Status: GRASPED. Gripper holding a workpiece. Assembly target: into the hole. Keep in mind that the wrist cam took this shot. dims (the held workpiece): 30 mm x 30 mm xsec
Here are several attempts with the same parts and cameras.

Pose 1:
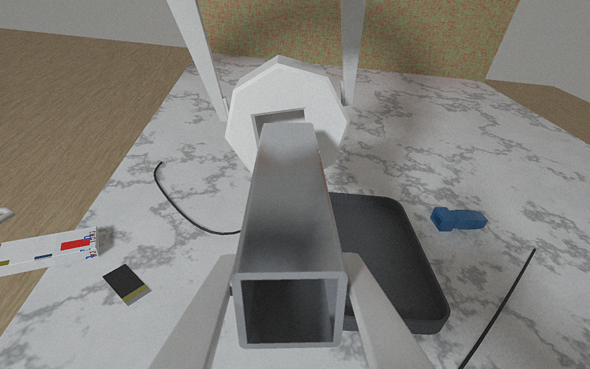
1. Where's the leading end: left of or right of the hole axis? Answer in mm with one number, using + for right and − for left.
3.5
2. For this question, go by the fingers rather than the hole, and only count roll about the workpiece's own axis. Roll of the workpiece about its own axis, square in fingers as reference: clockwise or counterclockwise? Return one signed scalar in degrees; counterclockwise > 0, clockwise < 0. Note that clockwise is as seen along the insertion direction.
0
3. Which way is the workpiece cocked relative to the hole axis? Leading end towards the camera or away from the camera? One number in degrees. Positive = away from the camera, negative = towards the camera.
1

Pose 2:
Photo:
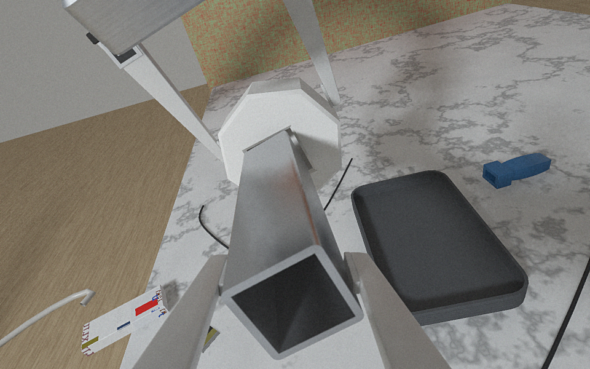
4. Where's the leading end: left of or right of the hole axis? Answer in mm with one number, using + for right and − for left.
-2.3
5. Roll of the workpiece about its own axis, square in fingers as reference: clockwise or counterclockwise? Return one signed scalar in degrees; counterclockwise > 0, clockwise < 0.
29
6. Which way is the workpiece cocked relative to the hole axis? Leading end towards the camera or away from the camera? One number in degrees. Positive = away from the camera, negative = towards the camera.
7

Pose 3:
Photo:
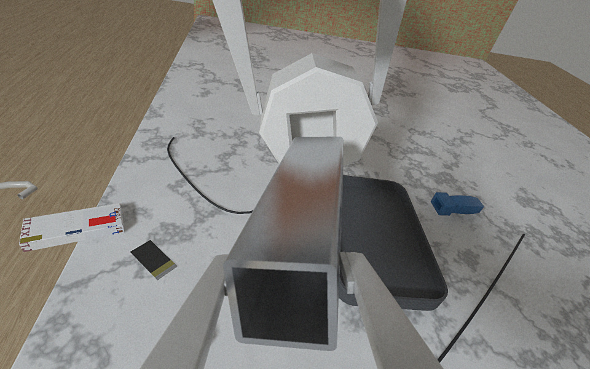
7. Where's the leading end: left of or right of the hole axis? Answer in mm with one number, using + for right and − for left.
0.1
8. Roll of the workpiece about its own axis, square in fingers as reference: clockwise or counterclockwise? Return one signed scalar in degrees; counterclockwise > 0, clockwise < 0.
3
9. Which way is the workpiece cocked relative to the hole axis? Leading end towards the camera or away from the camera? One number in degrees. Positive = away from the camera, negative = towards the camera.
14

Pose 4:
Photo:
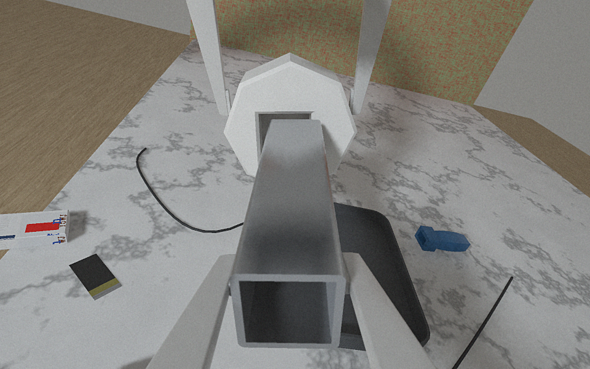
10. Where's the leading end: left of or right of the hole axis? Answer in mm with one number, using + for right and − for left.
6.0
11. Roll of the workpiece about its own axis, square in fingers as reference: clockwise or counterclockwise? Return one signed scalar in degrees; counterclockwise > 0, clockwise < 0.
0
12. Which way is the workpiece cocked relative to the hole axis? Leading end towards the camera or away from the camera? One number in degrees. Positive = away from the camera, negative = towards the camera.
0

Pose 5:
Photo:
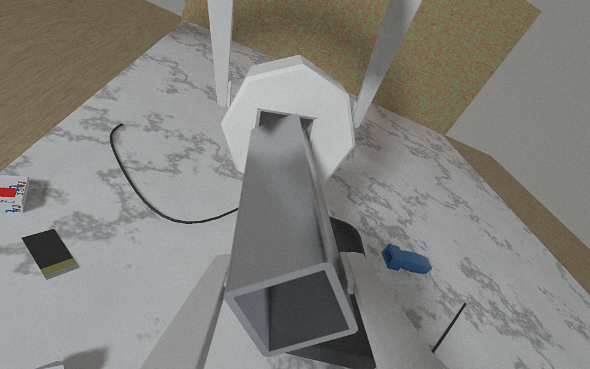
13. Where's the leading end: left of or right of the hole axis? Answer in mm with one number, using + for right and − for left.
-0.3
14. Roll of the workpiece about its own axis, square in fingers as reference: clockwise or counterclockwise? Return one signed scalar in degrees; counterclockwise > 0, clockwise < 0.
19
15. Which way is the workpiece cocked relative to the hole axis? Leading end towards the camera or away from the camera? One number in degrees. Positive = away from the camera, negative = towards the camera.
0

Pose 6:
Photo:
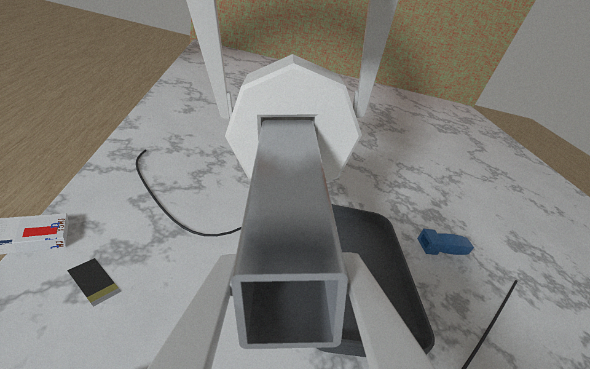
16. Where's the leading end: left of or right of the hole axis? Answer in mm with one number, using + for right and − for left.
0.0
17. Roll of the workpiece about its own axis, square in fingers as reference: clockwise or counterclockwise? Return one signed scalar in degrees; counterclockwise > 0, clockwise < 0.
0
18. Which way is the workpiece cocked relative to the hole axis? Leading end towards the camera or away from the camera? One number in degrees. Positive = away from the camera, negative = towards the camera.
0

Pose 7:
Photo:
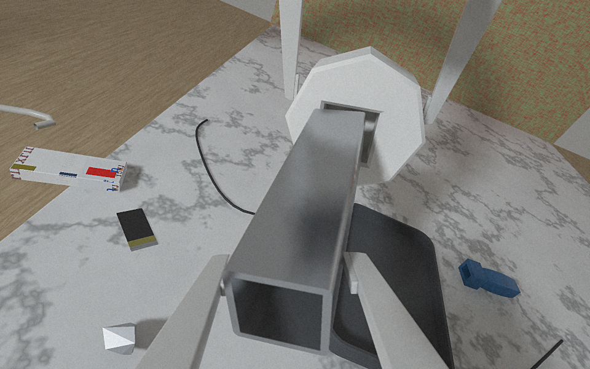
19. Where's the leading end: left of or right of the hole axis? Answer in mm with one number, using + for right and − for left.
-4.8
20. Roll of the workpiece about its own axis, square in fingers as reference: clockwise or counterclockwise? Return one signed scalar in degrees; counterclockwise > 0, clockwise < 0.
1
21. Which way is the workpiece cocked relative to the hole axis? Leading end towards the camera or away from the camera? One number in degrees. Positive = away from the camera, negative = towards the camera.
-5

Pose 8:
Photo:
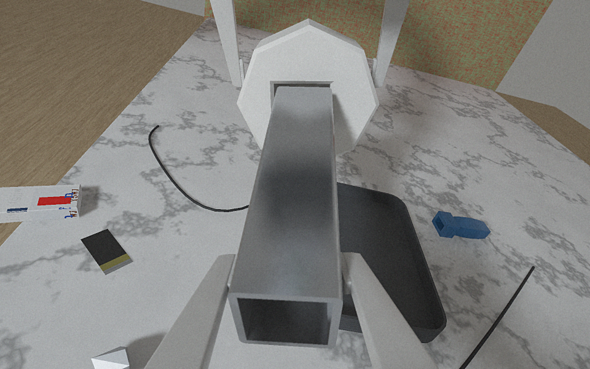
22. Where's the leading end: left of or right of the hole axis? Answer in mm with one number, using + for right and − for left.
1.2
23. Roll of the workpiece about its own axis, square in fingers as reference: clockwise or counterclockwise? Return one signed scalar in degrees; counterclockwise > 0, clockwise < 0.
1
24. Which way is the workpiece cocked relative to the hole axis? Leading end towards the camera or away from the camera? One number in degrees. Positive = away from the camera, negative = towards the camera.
-9
